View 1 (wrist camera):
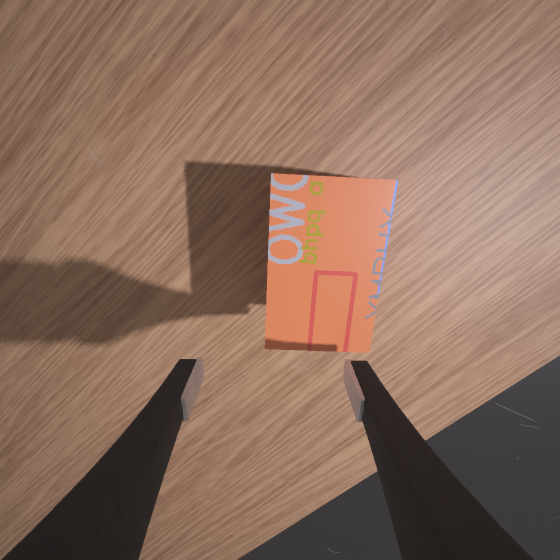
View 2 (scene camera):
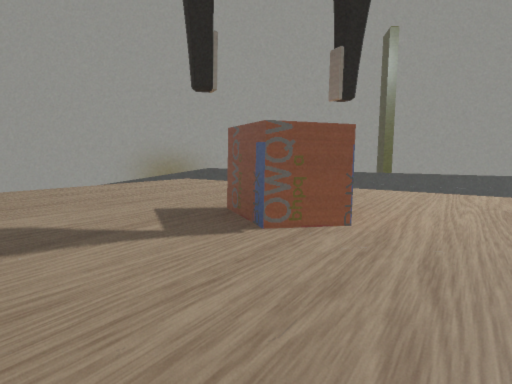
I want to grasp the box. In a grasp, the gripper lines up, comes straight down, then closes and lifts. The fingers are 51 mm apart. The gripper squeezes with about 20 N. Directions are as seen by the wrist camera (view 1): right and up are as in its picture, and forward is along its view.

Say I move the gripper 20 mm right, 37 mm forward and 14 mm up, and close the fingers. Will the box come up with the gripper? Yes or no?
Yes

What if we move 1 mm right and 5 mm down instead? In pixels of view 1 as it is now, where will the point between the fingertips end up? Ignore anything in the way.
(276, 382)

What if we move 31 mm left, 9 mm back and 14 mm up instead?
(181, 334)
